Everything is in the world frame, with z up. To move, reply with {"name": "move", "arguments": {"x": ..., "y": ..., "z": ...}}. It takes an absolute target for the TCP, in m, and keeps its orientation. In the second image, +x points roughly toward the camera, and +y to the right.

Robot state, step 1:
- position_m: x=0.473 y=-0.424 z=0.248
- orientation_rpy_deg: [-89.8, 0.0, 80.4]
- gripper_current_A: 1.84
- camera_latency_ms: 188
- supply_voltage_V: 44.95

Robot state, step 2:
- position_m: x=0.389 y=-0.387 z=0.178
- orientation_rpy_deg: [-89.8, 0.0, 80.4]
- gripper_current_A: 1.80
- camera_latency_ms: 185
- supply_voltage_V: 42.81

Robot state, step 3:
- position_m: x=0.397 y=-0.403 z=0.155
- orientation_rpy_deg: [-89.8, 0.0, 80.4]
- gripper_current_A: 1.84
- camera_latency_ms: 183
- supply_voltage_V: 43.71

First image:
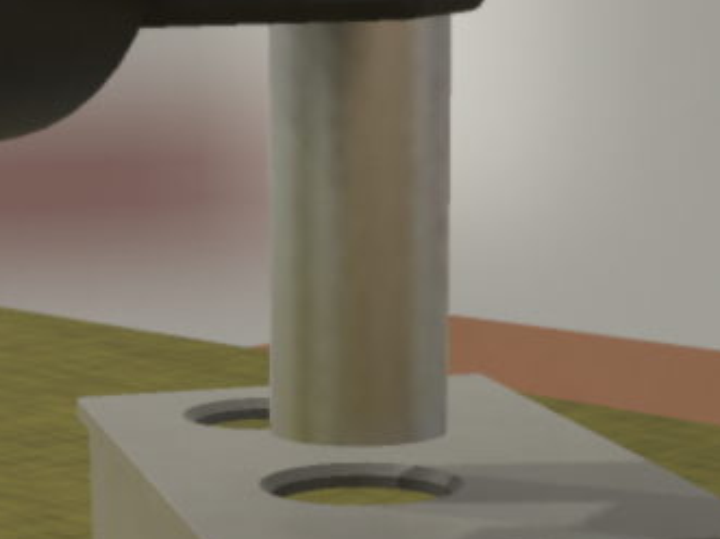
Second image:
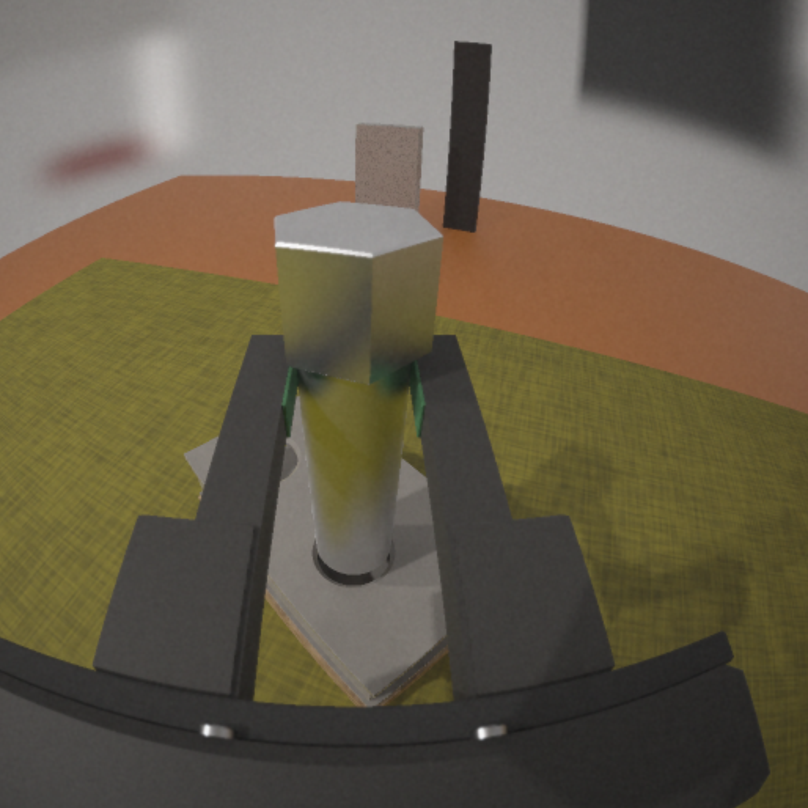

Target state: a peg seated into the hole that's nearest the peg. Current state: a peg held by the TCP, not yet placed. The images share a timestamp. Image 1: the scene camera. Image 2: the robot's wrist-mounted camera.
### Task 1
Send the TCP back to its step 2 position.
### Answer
{"name": "move", "arguments": {"x": 0.389, "y": -0.387, "z": 0.178}}

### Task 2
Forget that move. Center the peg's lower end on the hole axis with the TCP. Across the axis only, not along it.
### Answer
{"name": "move", "arguments": {"x": 0.396, "y": -0.403, "z": 0.155}}

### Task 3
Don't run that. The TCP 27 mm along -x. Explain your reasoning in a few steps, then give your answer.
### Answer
Now at x=0.397 y=-0.403 z=0.155
Move by x=-0.027 y=0.000 z=0.000
x: 0.397 - 0.027 = 0.370
y: -0.403 + 0.000 = -0.403
z: 0.155 + 0.000 = 0.155
Answer: {"name": "move", "arguments": {"x": 0.370, "y": -0.403, "z": 0.155}}

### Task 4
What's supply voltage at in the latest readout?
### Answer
43.71 V
